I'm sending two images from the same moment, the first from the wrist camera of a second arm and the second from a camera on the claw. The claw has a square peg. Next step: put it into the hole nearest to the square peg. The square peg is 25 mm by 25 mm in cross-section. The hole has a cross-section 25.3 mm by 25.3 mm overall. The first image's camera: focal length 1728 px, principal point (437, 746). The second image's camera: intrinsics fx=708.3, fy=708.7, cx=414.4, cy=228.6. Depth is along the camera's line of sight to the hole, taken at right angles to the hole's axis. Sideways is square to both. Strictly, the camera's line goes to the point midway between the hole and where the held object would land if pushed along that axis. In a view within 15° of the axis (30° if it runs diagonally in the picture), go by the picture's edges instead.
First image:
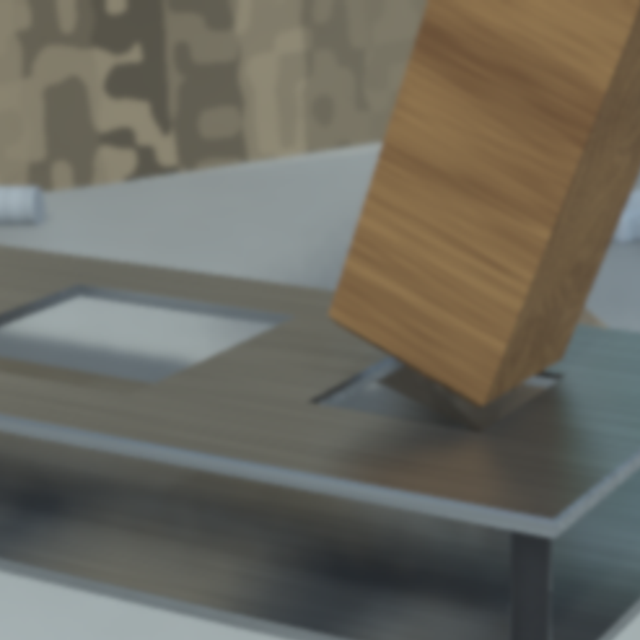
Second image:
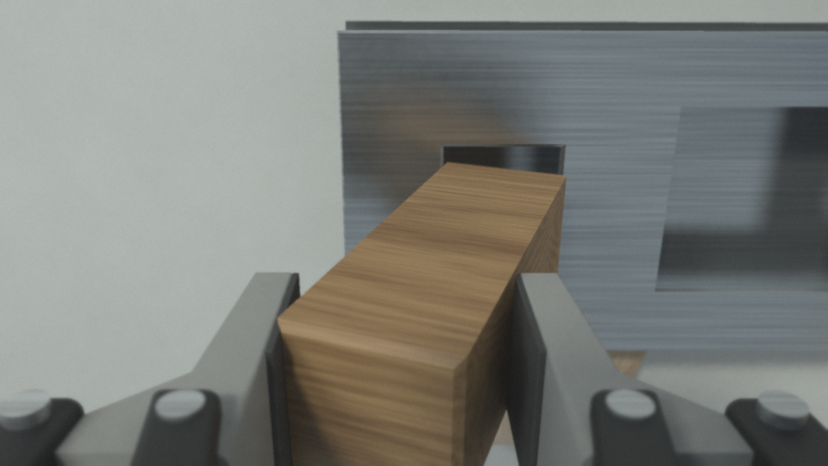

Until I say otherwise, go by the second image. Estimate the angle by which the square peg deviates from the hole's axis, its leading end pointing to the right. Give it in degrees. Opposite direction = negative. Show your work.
Leading end at (503, 223)
50 mm back along its center line: (424, 340)
If it were straight, that would be at (546, 344)
The difference has a component of 114.5 px to the left
At about 6.65 px/mm, that's 114.5 / 6.65 = 17.2 mm
Its tail end leans asin(17.2 / 50) = 20° that way, so its leading end points to the right
Final answer: +20
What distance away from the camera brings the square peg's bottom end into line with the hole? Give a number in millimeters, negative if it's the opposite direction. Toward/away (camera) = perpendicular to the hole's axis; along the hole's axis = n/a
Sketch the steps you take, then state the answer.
The second image: leading end at (503, 223), hole at (500, 203)
The first image: leading end at (446, 345), hole at (438, 388)
Let g be the gap along the axis, d the offset away from the second image's camera, and s the offset to the right in the second image
s ≈ -0.7 mm
In the second image it looks 4.2 mm out along the axis: 0.35 g + 0.94 d + 0.01 s = 4.2
In the first image it looks 5.8 mm out along the axis: 0.95 g + 0.31 d + 0.04 s = 5.8
Solving: g = 5.3 mm, d = 2.5 mm
Final answer: -2.5
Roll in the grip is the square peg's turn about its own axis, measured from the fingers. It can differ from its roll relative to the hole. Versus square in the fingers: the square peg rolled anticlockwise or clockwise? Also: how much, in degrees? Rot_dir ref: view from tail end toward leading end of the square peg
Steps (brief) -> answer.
Across its leading end, its midline runs from (453, 216) to (556, 230)
Square in the fingers, that would run from (453, 215) to (556, 230)
So it's rolled about 0°
Final answer: 0 degrees
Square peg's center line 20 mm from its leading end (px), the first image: (495, 211)
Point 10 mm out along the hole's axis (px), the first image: (438, 316)
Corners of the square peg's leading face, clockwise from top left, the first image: (337, 325), (418, 289), (548, 364), (476, 406)
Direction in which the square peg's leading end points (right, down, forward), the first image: [-0.32, 0.74, 0.59]
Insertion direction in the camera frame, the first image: [0.01, 0.87, 0.50]
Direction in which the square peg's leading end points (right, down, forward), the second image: [0.35, -0.37, 0.86]
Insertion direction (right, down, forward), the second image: [-0.01, -0.37, 0.93]
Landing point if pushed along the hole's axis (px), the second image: (500, 214)
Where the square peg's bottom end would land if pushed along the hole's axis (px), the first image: (446, 382)
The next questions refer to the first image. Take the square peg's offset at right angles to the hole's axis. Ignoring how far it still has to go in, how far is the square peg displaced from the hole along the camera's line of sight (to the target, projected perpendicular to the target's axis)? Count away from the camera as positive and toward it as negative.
+2.4 mm
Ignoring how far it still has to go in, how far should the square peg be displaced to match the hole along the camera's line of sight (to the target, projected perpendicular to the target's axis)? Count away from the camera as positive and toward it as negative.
-2.4 mm
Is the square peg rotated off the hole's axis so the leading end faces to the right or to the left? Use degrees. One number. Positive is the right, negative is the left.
-19
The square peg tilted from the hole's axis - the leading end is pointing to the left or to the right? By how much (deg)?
19 degrees left
